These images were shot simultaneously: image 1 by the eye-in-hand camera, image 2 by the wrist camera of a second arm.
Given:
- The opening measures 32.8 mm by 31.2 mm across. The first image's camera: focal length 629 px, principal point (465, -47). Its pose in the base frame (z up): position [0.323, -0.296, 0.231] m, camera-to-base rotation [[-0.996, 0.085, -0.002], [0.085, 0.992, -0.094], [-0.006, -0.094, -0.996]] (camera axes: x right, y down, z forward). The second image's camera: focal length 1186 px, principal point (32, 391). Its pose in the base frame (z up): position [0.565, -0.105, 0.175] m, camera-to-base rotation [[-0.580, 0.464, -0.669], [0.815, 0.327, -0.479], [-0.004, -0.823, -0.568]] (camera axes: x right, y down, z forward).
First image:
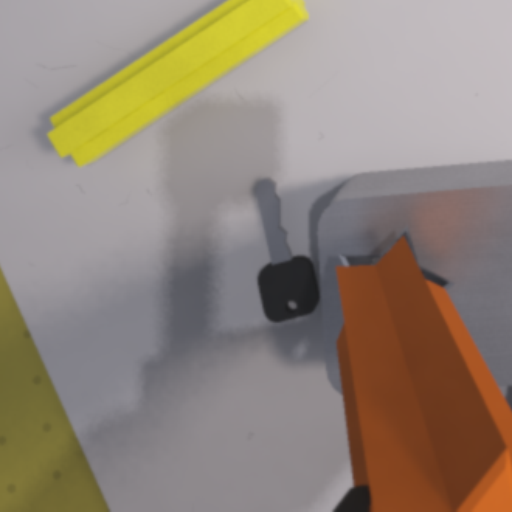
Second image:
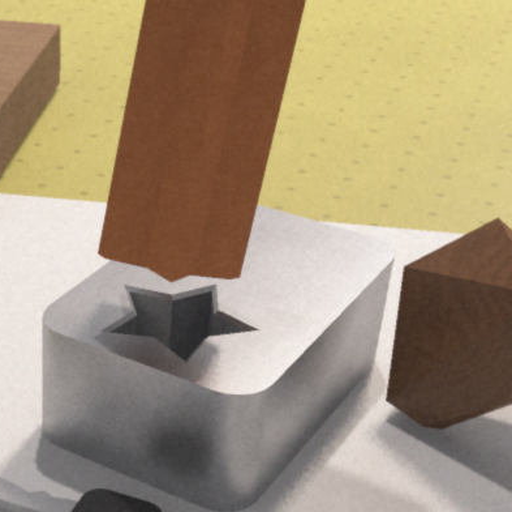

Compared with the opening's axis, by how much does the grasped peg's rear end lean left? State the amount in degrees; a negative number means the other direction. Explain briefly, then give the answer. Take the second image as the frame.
Tip at (166, 263)
50 mm back along its center line: (214, 37)
If it were straight, that would be at (180, 45)
The difference has a component of 32.9 px right
At about 4.85 px/mm, that's 32.9 / 4.85 = 6.8 mm
Its rear end leans asin(6.8 / 50) = 8° that way, so its tip points left
Final answer: -8

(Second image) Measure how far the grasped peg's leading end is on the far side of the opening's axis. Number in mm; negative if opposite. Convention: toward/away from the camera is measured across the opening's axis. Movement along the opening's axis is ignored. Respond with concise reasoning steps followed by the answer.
The second image: tip at (166, 263), opening at (177, 317)
The first image: tip at (385, 295), opening at (392, 289)
Let g be the gap along the axis, d the offset away from the second image's camera, and s the offset to the right in the second image
s ≈ -3.4 mm
In the second image it looks 12.0 mm out along the axis: 0.86 g + 0.51 d = 12.0
In the first image it looks 2.0 mm out along the axis: 0.4 g - 0.69 d + 0.61 s = 2.0
Solving: g = 13.0 mm, d = 1.6 mm
Final answer: +1.6

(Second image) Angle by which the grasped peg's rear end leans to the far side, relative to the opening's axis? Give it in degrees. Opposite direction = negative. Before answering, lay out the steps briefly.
If it were straight, the grasped peg would be seen about 62° from end-on
It's seen about 75° from end-on
Its rear end leans 75 - 62 = 13° to the far side, so its tip points to the near side
Final answer: +13

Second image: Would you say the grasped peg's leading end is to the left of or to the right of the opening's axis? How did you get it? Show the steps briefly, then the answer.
Tip at (166, 263), opening at (177, 317)
Gap along the axis ≈ 13.0 mm
Pushed straight in, it lands at (162, 312)
Its miss has a component of 14.5 px left
Scale that way ≈ 4.32 px/mm
Offset = 14.5 / 4.32 = 3.4 mm
Final answer: Left

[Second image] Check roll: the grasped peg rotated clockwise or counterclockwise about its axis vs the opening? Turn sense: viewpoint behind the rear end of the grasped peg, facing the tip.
Clockwise

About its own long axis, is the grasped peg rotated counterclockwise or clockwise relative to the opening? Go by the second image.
Clockwise
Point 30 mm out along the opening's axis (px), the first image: (377, 340)
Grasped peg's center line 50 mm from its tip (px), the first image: (418, 398)
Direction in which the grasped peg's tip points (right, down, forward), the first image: [-0.26, 0.10, 0.96]
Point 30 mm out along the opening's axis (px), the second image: (186, 198)
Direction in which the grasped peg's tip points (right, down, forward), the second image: [-0.16, 0.91, 0.38]
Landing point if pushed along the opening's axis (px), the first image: (391, 276)

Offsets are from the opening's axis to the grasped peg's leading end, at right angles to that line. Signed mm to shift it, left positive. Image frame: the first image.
-1.4 mm
